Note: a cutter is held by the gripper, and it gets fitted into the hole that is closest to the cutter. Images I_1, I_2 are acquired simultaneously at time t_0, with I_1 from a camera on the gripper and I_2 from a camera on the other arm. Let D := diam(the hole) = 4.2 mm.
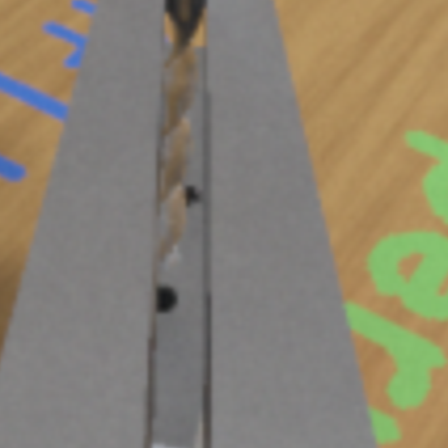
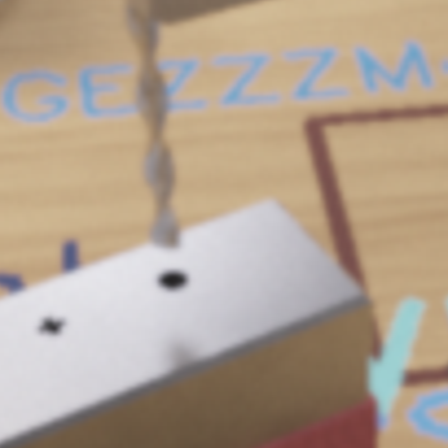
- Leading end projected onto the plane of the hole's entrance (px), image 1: (164, 296)
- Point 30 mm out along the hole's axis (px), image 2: (159, 74)
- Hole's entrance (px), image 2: (173, 279)
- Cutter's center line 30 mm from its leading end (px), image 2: (143, 25)
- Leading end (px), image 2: (166, 245)
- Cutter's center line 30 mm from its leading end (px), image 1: (180, 60)
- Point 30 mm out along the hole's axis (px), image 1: (161, 102)

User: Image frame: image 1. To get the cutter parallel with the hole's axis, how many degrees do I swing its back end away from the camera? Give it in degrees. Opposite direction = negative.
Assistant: 0
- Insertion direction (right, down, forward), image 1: [-0.01, 0.84, 0.53]
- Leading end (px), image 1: (164, 264)
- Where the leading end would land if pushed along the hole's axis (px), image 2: (168, 279)

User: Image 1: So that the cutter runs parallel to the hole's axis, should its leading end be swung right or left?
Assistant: Right

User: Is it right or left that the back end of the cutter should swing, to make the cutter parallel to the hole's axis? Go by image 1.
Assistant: Left

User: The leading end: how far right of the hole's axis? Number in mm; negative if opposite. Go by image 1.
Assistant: 0.5
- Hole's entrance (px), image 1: (160, 298)
